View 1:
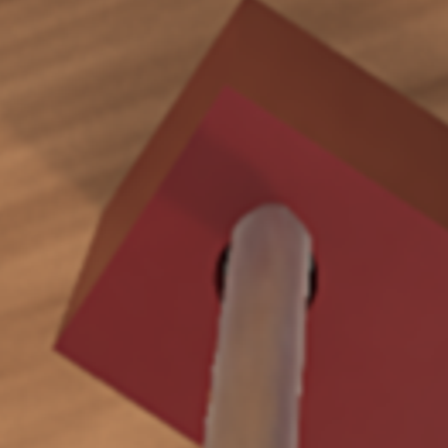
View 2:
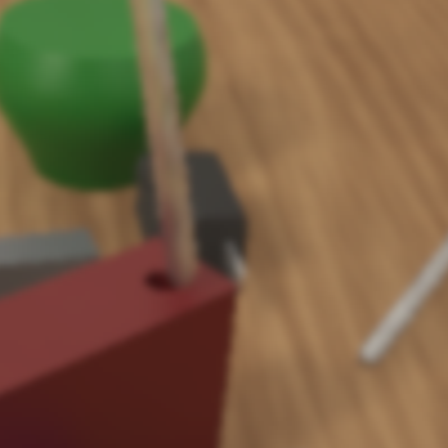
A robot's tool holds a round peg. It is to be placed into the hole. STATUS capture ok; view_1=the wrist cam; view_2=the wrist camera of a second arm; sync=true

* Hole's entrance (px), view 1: (266, 278)
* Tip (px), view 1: (272, 226)
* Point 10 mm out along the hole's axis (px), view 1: (262, 315)
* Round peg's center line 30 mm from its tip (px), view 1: (252, 423)
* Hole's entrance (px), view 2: (163, 280)
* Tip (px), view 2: (183, 283)
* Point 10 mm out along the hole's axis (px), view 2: (166, 235)
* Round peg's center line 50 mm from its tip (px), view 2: (151, 35)
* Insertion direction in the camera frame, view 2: [0.02, 0.93, 0.37]
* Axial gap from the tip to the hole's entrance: 0.5 mm
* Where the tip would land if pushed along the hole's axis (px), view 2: (183, 285)
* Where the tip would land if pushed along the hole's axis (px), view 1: (272, 224)
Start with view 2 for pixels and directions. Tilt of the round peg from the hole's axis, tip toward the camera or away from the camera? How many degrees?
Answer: Toward, 3°
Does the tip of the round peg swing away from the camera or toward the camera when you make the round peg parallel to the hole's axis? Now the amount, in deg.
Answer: Away, 3°
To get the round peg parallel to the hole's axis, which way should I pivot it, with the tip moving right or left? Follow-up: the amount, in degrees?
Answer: Left, 10°
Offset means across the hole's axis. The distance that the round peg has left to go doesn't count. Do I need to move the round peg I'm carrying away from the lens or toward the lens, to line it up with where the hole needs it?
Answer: I need to move it away from the lens.
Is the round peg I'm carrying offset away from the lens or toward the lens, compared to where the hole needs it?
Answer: It's offset toward the lens.
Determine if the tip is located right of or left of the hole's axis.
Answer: Right
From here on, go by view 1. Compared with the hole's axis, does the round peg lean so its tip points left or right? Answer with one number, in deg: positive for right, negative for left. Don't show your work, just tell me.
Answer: +1
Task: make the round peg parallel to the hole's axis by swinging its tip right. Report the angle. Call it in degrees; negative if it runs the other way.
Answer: -1
